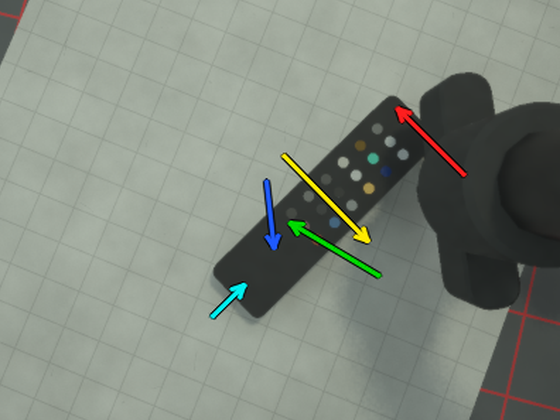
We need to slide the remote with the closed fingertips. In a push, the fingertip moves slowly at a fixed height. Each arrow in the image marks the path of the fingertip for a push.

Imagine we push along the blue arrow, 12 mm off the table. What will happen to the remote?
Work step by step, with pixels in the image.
The push goes from (266, 181) to (274, 247).
In the image, it goes mostly down.
The center of mass is at (324, 205).
The push's line passes left of the center of mass.
Pushing down, left of the center of mass, turns it counterclockwise.
Answer: It slides, and turns counterclockwise by about 15° (seen from above).
